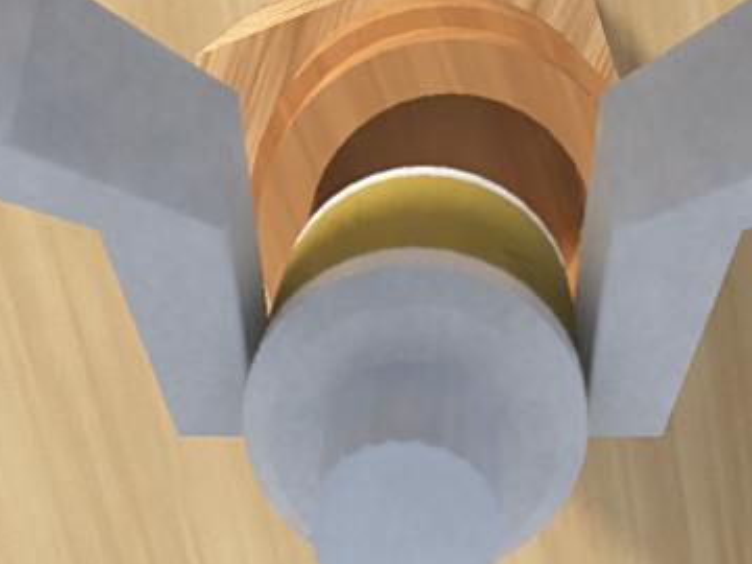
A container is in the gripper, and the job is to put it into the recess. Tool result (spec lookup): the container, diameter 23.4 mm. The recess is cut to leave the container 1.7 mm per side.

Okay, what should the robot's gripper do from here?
Tilt the container's rear end 2 deg right and 6 deg toward the top of the picture, pivoting on its leading end. Shift the container 2 mm right. Then slide it straight in.
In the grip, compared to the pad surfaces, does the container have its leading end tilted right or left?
right
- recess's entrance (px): (450, 238)
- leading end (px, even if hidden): (426, 299)
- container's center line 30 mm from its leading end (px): (411, 461)
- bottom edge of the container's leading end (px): (427, 407)
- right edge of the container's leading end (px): (544, 301)
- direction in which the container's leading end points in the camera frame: [0.04, -0.44, 0.90]
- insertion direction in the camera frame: [0.00, -0.35, 0.94]
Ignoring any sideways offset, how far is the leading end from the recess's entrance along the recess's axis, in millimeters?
Hard to tell from nearly end-on: probably 9 to 25 mm. A side view would settle it.
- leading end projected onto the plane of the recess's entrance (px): (425, 247)
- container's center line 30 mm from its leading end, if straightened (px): (428, 417)
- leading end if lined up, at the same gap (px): (455, 290)
